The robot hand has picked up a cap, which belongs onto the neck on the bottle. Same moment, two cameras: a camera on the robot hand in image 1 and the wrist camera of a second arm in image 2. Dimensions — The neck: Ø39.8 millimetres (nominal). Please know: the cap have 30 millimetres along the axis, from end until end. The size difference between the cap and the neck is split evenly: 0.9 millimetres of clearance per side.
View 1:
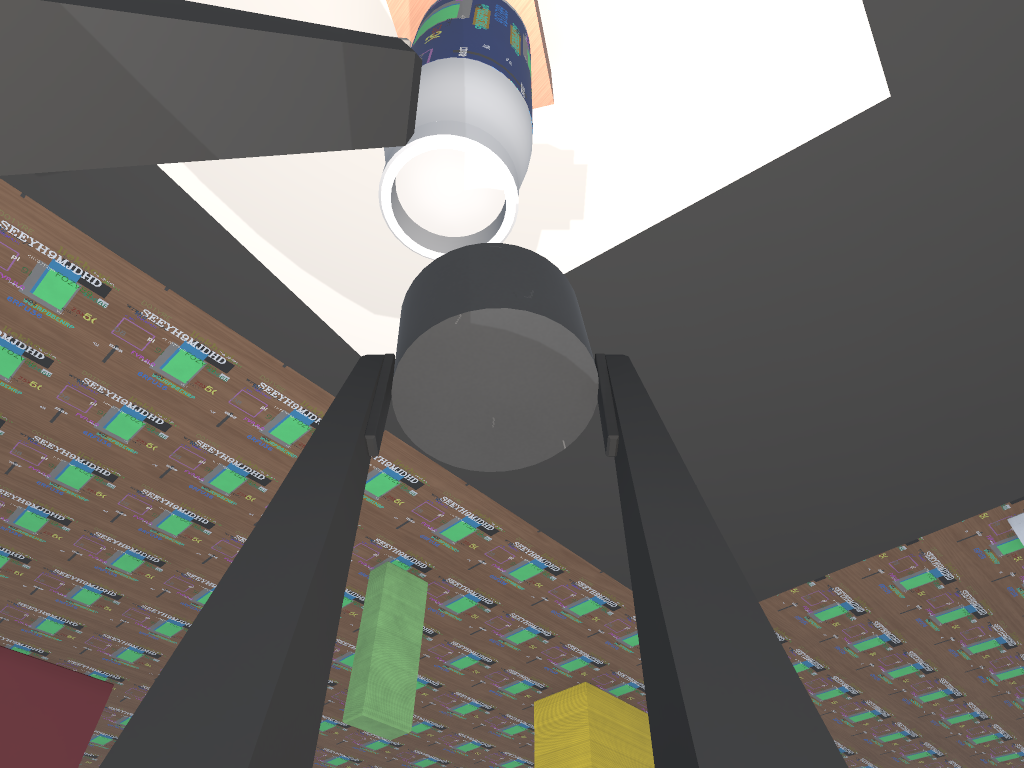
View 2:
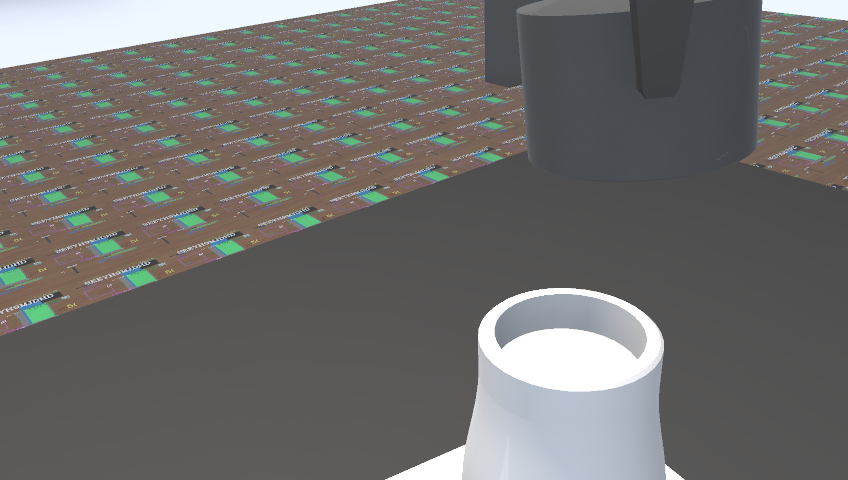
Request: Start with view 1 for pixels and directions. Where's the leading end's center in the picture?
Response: [490, 324]
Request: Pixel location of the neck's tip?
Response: [448, 204]
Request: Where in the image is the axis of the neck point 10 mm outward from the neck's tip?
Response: [445, 221]
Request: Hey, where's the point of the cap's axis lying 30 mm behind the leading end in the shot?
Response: [496, 396]
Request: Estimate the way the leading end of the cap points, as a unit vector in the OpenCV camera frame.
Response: [-0.07, -0.60, 0.80]
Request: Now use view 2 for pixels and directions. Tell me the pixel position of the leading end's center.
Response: [637, 147]
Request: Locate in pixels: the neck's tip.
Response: [569, 331]
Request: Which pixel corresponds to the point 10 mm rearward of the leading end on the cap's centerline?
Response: [636, 100]
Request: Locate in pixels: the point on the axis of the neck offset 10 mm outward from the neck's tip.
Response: [571, 292]
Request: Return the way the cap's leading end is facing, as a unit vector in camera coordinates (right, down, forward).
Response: [0.13, 0.92, 0.37]
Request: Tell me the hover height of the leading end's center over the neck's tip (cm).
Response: 3.76 cm
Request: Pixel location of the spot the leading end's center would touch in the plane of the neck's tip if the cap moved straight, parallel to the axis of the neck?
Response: [624, 301]
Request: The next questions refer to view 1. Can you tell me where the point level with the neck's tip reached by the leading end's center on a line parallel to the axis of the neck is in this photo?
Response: [494, 247]
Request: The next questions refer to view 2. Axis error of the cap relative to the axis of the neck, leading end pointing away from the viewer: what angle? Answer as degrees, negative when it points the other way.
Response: -3
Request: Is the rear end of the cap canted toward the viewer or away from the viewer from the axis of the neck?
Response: away
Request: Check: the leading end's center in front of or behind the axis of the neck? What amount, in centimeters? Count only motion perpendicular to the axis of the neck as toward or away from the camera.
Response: behind, 1.50 cm
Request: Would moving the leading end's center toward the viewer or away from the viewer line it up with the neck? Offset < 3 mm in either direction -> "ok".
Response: toward
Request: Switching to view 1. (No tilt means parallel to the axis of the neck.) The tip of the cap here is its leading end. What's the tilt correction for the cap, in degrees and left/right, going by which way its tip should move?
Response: 4° right
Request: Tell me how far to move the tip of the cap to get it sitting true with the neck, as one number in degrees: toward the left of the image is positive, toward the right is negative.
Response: -4°
